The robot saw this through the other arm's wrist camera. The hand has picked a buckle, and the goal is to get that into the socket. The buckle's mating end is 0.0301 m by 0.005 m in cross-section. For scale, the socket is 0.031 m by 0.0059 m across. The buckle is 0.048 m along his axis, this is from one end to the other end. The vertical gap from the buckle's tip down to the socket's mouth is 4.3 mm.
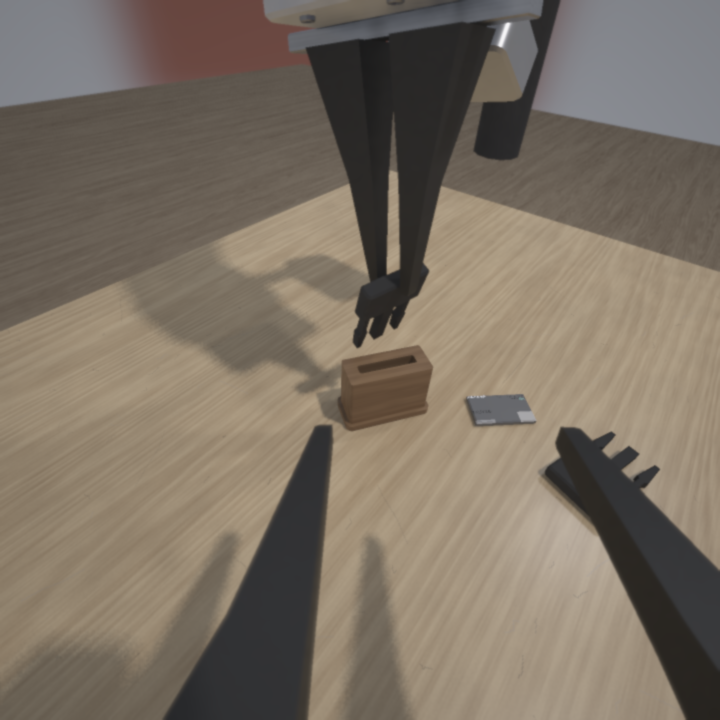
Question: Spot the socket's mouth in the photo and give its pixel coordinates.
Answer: (387, 364)

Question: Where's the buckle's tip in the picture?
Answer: (375, 334)

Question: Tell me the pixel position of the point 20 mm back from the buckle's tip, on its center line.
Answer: (383, 313)

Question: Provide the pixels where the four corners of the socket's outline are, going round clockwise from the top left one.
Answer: (356, 366), (413, 354), (417, 362), (360, 374)

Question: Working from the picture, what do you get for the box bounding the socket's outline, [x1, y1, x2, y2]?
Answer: [356, 354, 417, 374]

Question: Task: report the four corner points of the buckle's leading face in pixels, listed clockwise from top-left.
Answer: (351, 341), (392, 321), (398, 327), (357, 349)

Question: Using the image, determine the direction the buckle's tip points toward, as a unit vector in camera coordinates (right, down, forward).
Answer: [-0.16, 0.46, 0.87]

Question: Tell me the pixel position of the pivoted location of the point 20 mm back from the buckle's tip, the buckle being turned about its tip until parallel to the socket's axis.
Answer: (377, 303)

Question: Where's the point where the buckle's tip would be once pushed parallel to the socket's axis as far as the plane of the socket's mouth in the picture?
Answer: (374, 340)

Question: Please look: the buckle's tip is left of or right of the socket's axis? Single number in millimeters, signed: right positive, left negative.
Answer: -8

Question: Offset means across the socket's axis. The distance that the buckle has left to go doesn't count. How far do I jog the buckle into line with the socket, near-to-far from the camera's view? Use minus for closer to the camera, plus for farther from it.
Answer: -17 mm

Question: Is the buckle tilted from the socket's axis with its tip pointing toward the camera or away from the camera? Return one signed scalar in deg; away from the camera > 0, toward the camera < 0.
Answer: 18

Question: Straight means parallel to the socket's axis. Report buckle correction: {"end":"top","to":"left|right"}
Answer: {"end":"top","to":"left"}

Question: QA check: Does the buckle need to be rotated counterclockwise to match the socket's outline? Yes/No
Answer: No

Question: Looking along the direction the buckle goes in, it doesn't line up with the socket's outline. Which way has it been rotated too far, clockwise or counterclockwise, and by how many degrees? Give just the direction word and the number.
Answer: counterclockwise 18

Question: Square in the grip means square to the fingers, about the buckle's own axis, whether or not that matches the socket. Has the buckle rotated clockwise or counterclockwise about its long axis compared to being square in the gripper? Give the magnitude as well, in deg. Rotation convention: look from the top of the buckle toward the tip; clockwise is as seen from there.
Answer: clockwise, 19°

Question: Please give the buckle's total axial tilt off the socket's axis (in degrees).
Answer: 20°

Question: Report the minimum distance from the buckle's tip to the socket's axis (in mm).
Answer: 19 mm
